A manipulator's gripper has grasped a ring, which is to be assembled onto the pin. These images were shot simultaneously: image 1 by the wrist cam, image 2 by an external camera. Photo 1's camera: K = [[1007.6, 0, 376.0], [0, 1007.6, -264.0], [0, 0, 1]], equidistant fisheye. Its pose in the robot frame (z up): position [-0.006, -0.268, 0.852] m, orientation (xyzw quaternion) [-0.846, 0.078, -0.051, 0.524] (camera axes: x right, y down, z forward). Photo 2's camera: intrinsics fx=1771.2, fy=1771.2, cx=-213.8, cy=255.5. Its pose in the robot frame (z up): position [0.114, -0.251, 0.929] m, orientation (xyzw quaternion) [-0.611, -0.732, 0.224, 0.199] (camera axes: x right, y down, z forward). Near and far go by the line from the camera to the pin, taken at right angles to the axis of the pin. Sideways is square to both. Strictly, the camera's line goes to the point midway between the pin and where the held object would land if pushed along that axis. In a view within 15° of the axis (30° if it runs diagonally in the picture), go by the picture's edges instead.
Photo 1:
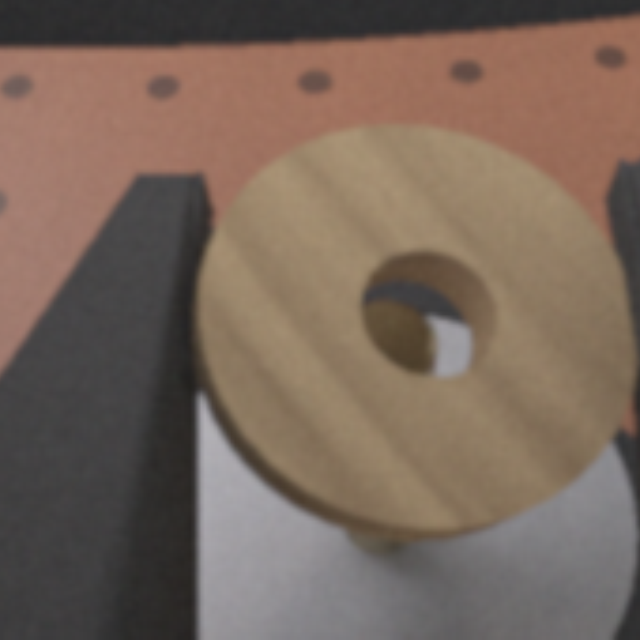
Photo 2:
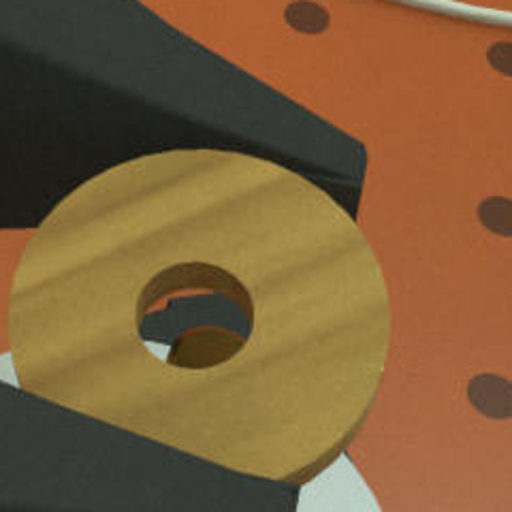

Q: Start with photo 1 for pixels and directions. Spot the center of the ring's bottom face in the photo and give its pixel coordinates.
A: [407, 339]

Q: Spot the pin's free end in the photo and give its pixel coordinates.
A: [385, 339]

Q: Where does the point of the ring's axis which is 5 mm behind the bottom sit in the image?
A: [423, 320]

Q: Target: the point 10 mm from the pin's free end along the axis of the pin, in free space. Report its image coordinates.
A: [386, 286]

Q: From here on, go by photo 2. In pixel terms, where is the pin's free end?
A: [216, 361]

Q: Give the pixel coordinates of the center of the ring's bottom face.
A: [194, 340]

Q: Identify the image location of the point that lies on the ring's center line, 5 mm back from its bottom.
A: [194, 322]

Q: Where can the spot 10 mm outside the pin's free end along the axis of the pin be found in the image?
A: [237, 312]

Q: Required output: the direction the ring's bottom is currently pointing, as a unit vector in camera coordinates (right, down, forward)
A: [0.21, 0.41, 0.89]

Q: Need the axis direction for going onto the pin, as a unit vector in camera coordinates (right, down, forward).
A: [-0.02, 0.57, 0.82]

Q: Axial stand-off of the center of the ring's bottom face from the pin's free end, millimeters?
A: 5.5 mm

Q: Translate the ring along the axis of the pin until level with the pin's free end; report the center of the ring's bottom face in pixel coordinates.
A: [184, 367]

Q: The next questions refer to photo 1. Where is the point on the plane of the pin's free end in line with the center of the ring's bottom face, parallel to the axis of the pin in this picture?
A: [405, 366]

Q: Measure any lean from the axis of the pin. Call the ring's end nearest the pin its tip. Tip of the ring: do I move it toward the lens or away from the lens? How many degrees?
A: Toward the lens, 8.7°

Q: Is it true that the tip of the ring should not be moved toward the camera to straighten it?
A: No

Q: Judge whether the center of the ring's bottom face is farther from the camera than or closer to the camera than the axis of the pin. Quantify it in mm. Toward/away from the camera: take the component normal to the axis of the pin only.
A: 3.0 mm closer

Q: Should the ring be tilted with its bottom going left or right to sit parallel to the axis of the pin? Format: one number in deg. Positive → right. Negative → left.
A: +14.3

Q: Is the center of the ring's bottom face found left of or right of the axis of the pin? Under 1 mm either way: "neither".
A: right

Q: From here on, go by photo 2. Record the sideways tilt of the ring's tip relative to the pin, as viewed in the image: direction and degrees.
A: Right, 7.9°

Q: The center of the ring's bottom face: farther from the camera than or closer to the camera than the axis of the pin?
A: closer

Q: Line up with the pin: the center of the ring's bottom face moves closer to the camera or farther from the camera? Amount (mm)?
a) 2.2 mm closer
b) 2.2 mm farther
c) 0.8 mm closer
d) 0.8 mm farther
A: b

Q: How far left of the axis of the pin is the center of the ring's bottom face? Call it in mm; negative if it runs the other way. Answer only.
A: +3.0
